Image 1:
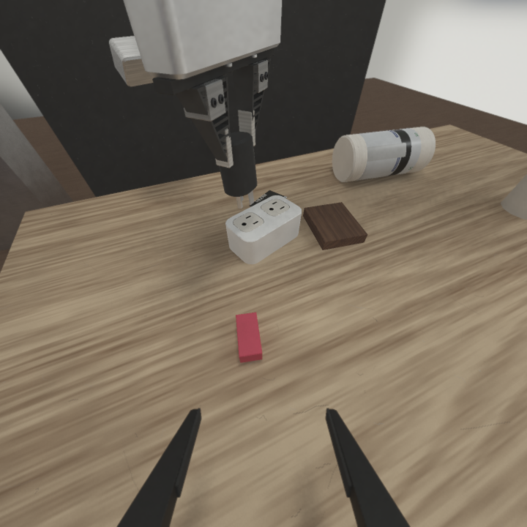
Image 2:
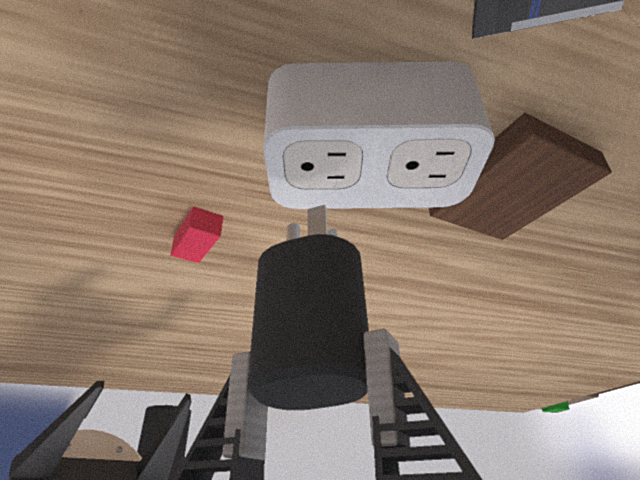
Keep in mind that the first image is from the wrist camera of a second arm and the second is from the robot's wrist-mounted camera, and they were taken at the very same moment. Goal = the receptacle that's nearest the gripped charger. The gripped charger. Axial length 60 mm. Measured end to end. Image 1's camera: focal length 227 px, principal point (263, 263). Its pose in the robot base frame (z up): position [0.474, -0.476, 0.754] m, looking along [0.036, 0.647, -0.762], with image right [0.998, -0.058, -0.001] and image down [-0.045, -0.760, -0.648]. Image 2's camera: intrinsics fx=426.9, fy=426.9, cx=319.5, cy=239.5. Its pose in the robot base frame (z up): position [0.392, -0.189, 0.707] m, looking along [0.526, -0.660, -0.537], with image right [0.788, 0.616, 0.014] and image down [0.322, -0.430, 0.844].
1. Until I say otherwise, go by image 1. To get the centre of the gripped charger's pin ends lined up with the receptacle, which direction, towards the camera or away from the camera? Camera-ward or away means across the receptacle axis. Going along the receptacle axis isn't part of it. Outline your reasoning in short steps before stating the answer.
Image 1: leading end at (243, 204), receptacle at (248, 221)
Image 2: leading end at (309, 222), receptacle at (322, 166)
Let g be the gap along the axis, d the offset away from image 1's camera, and s the offset to the right in image 1
s ≈ -3.5 mm
In image 1 it looks 16.6 mm out along the axis: 0.78 g + 0.63 d + 0.01 s = 16.6
In image 2 it looks 19.3 mm out along the axis: 0.74 g - 0.54 d + 0.41 s = 19.3
Solving: g = 24.8 mm, d = -4.4 mm
So: away
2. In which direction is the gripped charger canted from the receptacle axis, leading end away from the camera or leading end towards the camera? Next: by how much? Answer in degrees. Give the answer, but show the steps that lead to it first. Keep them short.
If it were straight, the gripped charger would be seen about 55° from end-on
It's seen about 62° from end-on
Its tail end leans 62 - 55 = 7° away from the camera, so its leading end points towards the camera
So: 7 degrees towards
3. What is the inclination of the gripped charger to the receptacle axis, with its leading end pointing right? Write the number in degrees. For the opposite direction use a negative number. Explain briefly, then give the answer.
Leading end at (243, 204)
50 mm back along its center line: (235, 150)
If it were straight, that would be at (239, 152)
The difference has a component of 4.2 px left
At about 1.22 px/mm, that's 4.2 / 1.22 = 3.4 mm
Its tail end leans asin(3.4 / 50) = 4° that way, so its leading end points right
So: 4
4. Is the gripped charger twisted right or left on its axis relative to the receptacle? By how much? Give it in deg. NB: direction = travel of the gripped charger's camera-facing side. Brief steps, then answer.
Across its leading end, its midline runs from (237, 203) to (249, 206)
Matched to the receptacle, that would run from (239, 202) to (248, 207)
So it's rolled about 19° right
So: 19 degrees right
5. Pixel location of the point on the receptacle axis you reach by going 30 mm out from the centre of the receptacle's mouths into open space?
(246, 197)
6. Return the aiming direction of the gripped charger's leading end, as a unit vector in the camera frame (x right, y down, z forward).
[0.08, 0.72, 0.69]
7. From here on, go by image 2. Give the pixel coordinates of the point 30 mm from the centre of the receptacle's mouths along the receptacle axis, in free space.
(324, 232)
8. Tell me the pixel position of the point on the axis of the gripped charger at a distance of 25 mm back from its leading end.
(309, 281)
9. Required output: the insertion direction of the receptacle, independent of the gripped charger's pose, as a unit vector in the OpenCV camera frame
[-0.01, -0.84, 0.54]
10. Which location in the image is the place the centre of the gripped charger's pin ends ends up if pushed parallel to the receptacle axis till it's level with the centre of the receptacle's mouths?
(309, 169)
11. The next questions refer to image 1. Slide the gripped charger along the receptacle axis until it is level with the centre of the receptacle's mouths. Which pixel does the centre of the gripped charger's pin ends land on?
(245, 224)
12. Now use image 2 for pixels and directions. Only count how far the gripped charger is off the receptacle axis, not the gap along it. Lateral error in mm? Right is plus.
-5.3 mm
